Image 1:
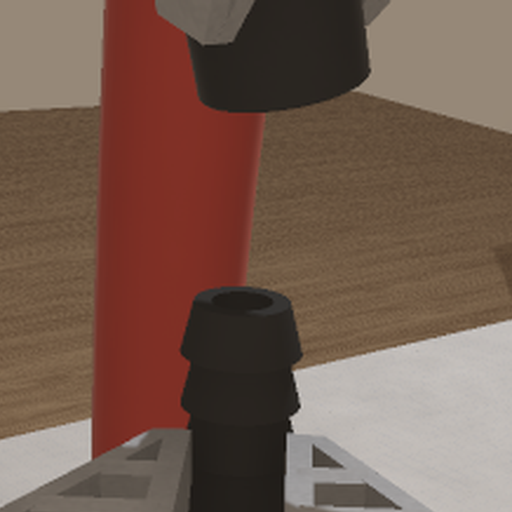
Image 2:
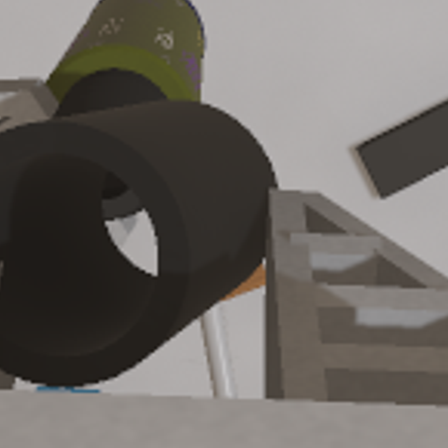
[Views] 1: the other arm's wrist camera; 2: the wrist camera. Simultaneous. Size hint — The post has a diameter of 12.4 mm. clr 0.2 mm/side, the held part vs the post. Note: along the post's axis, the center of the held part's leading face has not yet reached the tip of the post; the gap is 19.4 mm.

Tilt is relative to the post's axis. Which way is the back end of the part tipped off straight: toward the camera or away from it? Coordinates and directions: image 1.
The back end is tipped toward the camera.
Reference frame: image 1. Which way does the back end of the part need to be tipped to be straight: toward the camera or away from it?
The back end needs to be tipped away from the camera.
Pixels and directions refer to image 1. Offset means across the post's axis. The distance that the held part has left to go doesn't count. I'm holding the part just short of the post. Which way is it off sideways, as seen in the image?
Right.
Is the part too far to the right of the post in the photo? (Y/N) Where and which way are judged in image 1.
Y
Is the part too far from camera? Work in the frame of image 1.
Yes
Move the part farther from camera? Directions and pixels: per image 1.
No
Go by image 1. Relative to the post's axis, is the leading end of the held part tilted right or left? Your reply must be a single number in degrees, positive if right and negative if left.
11
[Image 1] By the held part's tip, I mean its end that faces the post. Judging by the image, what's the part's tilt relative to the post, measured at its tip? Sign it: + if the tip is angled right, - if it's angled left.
11°
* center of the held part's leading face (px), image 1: [284, 85]
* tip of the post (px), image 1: [242, 300]
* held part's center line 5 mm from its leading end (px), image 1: [276, 30]
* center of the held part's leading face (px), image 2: [178, 202]
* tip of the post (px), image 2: [103, 166]
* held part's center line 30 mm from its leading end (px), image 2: [76, 248]
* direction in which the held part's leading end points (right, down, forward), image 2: [0.14, -0.21, 0.97]
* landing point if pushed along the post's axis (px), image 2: [182, 159]
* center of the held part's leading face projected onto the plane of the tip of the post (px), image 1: [278, 283]
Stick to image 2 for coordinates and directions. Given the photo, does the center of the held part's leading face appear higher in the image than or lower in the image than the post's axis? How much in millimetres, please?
higher, 0.6 mm
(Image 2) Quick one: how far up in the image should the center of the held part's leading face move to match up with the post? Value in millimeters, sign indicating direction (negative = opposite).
-0.6
